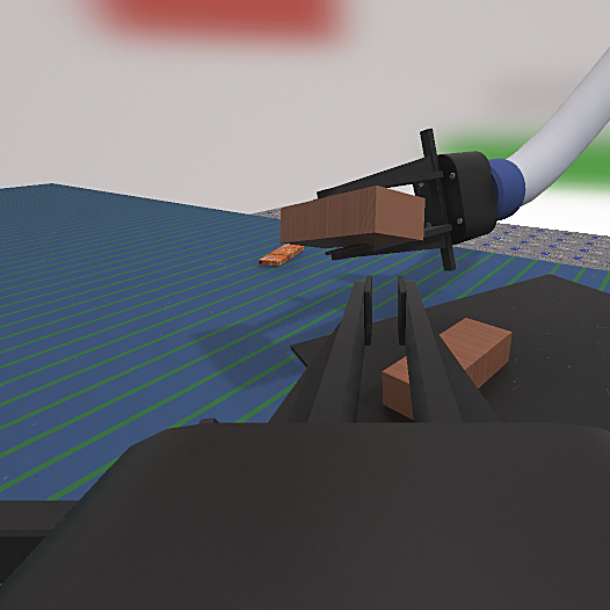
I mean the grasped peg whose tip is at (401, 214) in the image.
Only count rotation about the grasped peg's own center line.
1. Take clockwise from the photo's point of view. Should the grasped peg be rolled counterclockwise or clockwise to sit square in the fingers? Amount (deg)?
Counterclockwise, 17.1 deg
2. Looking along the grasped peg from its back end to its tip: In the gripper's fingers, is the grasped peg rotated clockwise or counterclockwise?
Counterclockwise
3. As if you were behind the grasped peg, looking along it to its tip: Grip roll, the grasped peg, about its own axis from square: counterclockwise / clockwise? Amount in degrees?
Counterclockwise, 17.1 deg
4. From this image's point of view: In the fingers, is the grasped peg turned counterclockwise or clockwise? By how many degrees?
Clockwise, 17.1 deg
